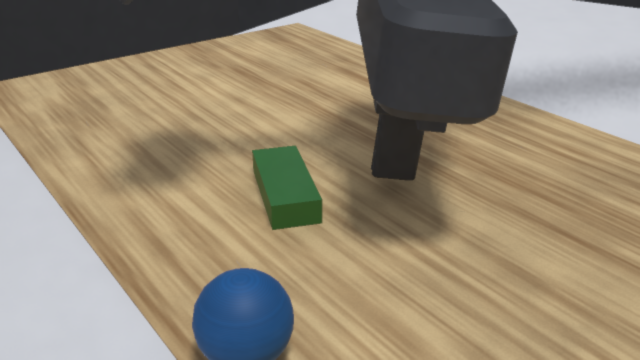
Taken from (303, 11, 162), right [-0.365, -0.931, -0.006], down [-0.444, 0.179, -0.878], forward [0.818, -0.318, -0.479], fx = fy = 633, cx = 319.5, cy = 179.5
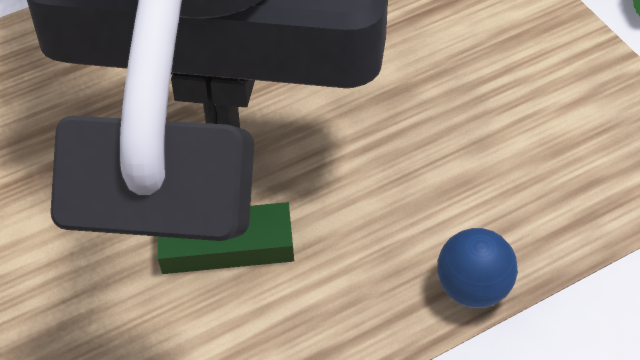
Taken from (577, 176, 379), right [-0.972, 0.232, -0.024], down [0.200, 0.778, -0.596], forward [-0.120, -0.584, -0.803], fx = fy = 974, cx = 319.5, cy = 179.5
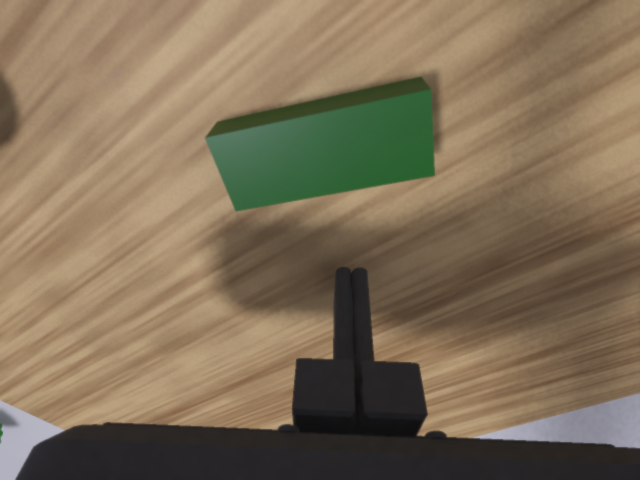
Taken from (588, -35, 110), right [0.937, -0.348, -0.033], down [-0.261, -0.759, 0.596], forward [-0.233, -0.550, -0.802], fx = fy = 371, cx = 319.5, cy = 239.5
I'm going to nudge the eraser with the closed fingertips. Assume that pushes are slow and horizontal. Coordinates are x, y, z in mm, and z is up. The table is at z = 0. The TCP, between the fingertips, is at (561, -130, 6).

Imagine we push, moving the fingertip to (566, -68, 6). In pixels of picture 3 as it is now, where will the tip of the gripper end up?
(298, 132)

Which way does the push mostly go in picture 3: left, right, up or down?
up

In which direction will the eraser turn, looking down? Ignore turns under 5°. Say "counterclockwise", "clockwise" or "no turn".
clockwise
